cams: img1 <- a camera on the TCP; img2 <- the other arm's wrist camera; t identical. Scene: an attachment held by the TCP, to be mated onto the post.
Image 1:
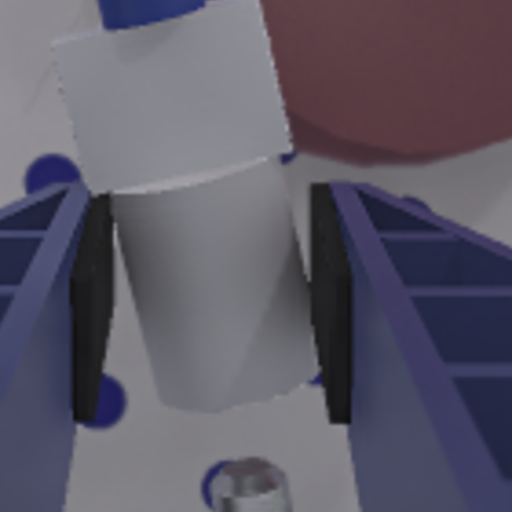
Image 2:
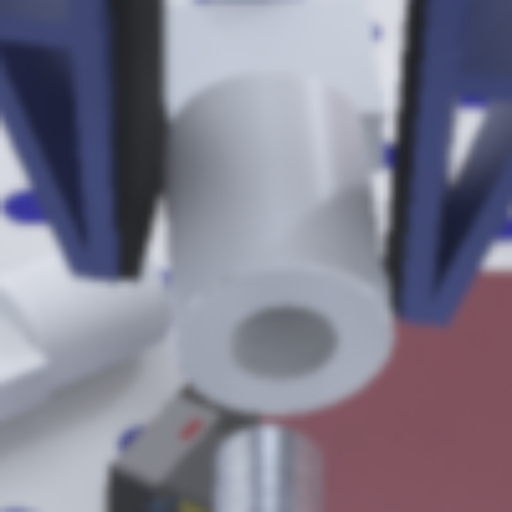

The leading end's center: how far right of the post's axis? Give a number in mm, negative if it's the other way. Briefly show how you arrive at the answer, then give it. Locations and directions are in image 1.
Leading end at [241, 379], post at [246, 467]
Gap along the axis ≈ 9.3 mm
Pushed straight on, it lands at [256, 469]
Its miss has a component of 9.3 px right
Scale that way ≈ 10.21 px/mm
Offset = 9.3 / 10.21 = 0.9 mm
Final answer: 0.9
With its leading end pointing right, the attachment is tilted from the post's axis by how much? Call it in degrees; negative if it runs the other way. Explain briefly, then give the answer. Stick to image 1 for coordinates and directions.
Leading end at [241, 379]
30 mm back along its center line: [170, 81]
If it were straight, that would be at [193, 77]
The difference has a component of 23.4 px left
At about 10.65 px/mm, that's 23.4 / 10.65 = 2.2 mm
Its back end leans asin(2.2 / 30) = 4° that way, so its leading end points right
Final answer: 4
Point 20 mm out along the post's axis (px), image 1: [215, 273]
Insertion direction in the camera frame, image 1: [0.16, 0.97, 0.18]
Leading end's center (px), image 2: [283, 343]
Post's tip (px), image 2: [269, 445]
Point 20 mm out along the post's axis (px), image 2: [271, 250]
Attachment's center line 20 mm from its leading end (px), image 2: [265, 162]
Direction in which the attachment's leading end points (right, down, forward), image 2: [0.06, 0.77, -0.64]
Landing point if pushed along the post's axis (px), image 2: [283, 438]
